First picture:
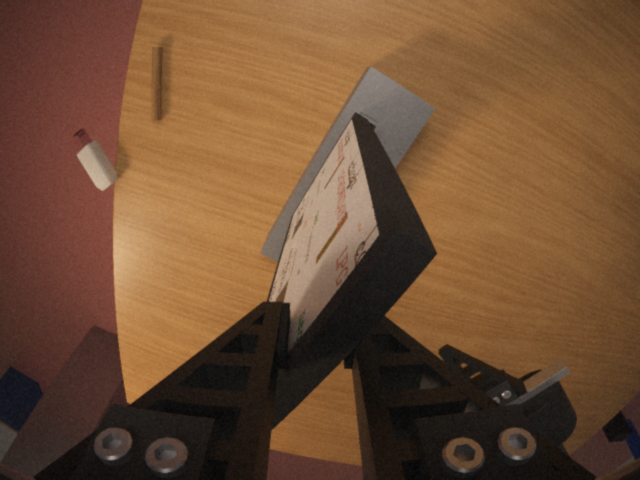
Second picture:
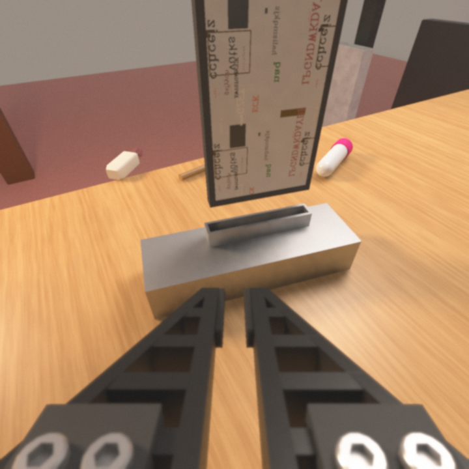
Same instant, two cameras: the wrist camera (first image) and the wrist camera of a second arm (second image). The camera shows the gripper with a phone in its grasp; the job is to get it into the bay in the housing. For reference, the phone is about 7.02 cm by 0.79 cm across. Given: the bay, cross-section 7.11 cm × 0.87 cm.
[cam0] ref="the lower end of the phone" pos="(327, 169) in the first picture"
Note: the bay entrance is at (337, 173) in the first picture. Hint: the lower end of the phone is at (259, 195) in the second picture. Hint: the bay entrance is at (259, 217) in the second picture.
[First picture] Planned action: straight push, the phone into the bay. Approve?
No. Move the phone 5.7 mm right and 5.6 mm away from the camera. Then slide it straight in.
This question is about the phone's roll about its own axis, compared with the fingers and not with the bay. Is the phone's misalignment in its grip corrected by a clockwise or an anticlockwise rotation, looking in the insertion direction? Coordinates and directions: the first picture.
Anticlockwise
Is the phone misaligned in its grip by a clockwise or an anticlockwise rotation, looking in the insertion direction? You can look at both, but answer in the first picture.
Clockwise
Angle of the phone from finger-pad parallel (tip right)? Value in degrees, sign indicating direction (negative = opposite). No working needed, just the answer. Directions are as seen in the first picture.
4
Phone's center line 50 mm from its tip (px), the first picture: (324, 203)
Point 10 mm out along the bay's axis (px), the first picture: (337, 178)
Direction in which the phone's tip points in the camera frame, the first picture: [0.06, -0.46, 0.88]
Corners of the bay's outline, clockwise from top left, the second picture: (207, 223), (303, 205), (309, 212), (210, 232)
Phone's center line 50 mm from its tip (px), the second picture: (264, 121)
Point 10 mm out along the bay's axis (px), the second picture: (260, 206)
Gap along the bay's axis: 13.1 mm
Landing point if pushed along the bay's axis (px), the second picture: (258, 210)
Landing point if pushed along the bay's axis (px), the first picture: (328, 163)
